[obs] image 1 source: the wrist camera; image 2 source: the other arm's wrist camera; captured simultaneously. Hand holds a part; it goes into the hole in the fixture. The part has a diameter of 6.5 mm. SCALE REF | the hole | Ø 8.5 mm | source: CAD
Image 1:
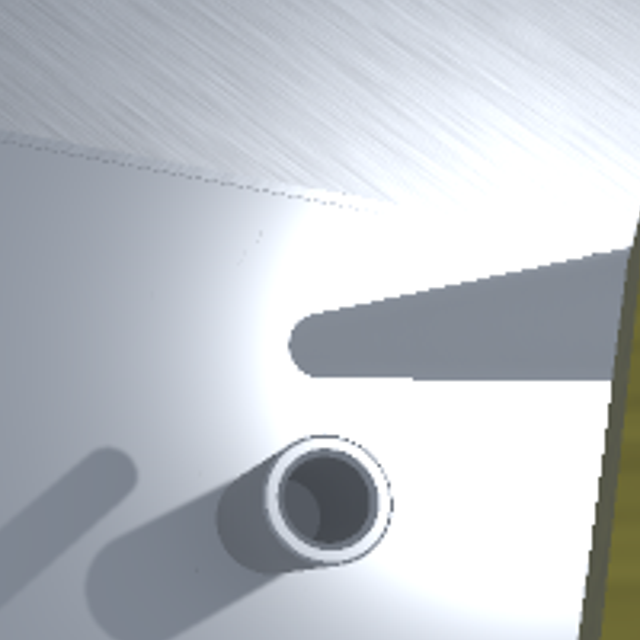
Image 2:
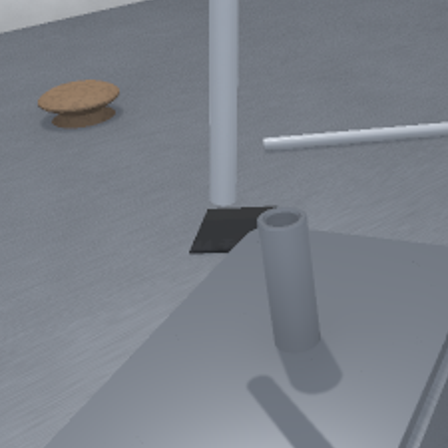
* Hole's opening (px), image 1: [328, 499]
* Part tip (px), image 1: [321, 345]
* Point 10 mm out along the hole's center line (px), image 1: [349, 491]
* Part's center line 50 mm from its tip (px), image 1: [484, 329]
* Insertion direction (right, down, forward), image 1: [0.04, 0.25, 0.97]
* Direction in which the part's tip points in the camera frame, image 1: [0.03, 0.10, 0.99]
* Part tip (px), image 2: [223, 199]
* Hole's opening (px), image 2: [281, 217]
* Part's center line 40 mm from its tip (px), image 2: [223, 44]
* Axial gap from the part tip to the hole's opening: 5 mm
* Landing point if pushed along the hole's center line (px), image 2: [226, 218]
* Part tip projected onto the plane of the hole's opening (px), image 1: [311, 354]

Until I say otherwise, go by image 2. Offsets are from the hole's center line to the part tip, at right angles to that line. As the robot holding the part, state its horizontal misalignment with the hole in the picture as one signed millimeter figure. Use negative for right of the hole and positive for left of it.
+14 mm

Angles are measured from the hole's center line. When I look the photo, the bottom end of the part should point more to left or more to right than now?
right

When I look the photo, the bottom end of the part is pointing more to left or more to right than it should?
left

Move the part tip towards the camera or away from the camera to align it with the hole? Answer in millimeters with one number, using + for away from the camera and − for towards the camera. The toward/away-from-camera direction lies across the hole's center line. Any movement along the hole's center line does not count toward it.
-4

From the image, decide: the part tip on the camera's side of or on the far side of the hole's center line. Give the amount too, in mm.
Far side, 4 mm

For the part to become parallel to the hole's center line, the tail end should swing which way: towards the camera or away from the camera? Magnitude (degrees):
Away, 2.2°

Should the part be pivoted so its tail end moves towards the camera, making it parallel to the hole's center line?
No
